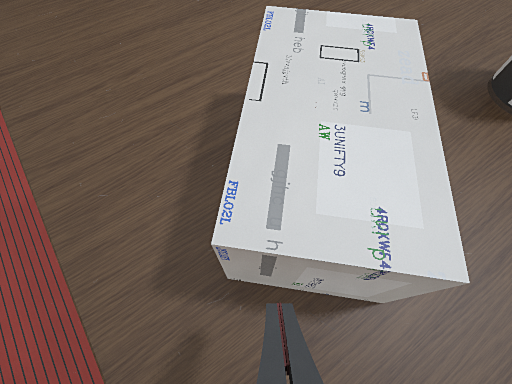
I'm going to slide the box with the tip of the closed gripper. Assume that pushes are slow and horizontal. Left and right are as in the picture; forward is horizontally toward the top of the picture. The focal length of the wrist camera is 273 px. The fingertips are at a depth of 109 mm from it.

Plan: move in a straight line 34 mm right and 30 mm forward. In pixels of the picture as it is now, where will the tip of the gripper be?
[351, 235]

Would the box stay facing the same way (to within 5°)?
No.

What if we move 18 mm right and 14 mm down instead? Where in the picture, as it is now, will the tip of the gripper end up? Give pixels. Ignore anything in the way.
[316, 309]

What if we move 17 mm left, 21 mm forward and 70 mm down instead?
[243, 281]
